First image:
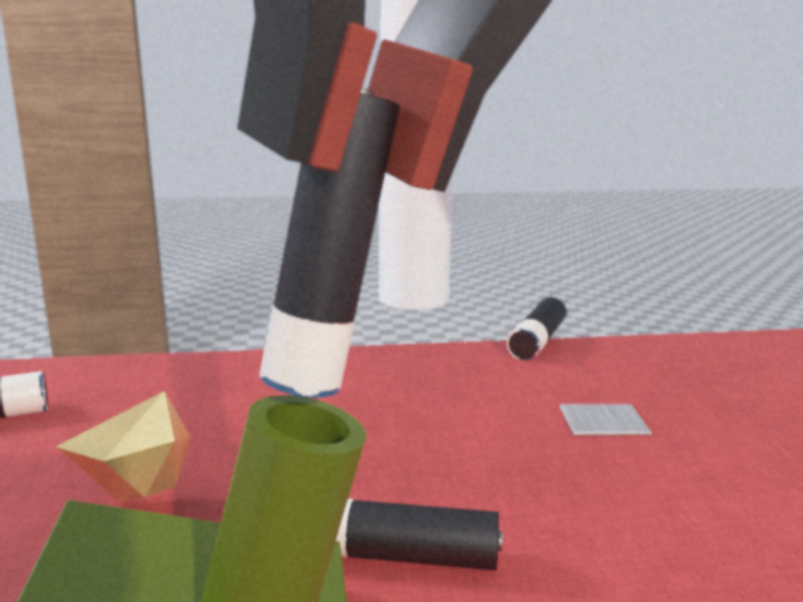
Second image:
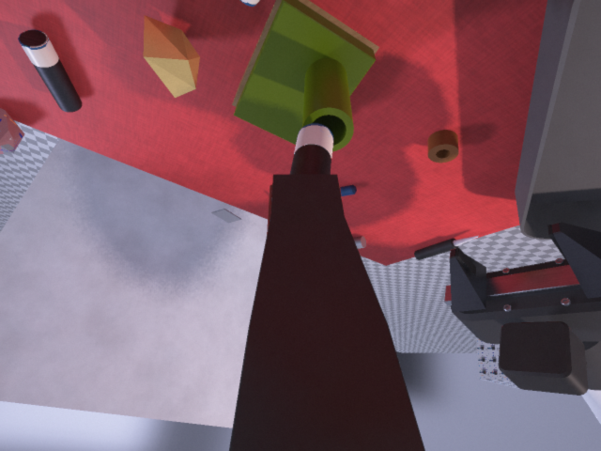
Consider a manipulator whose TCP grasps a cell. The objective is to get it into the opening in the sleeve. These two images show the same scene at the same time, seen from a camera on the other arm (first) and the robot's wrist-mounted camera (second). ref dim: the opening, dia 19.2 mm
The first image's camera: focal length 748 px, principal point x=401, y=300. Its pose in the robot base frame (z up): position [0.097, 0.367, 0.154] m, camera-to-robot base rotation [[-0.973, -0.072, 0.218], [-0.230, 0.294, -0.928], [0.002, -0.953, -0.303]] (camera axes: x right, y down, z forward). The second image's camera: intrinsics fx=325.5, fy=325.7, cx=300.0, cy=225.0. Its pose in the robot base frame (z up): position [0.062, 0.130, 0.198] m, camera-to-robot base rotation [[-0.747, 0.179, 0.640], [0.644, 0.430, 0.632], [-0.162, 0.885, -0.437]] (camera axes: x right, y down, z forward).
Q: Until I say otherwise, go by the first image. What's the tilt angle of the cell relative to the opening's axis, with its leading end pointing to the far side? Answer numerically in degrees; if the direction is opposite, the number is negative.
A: -4
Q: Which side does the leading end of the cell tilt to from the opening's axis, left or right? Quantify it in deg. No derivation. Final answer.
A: 3 degrees right
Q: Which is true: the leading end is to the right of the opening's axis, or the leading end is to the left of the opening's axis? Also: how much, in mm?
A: 4.1 mm left
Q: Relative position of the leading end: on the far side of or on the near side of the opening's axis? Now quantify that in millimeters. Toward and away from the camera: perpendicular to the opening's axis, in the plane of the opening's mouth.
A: 5.0 mm to the far side
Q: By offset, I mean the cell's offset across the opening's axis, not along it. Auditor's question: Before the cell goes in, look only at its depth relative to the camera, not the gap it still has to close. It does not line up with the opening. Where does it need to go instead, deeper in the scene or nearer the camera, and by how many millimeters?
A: Nearer the camera, 5.0 mm
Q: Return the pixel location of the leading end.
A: x=299, y=383
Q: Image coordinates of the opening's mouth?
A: x=308, y=422
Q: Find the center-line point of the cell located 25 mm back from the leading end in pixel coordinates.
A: x=321, y=277
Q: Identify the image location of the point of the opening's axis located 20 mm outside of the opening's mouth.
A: x=330, y=340
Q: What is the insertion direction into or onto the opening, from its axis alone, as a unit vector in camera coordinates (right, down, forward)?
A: [-0.27, 0.93, 0.25]
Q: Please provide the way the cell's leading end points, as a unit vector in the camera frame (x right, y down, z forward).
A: [-0.22, 0.96, 0.19]
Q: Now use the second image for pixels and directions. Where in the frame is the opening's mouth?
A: x=327, y=131
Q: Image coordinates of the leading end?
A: x=315, y=138
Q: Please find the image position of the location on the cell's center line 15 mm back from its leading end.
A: x=312, y=157
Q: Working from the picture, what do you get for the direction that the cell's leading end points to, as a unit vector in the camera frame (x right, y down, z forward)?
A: [0.12, -0.76, 0.64]
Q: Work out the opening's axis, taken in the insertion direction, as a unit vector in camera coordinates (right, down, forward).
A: [0.03, -0.76, 0.65]
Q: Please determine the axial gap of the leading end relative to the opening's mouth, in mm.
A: 6.4
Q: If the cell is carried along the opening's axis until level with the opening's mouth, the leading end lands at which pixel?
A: x=315, y=131
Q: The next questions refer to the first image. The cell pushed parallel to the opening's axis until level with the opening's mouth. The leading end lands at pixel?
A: x=293, y=408
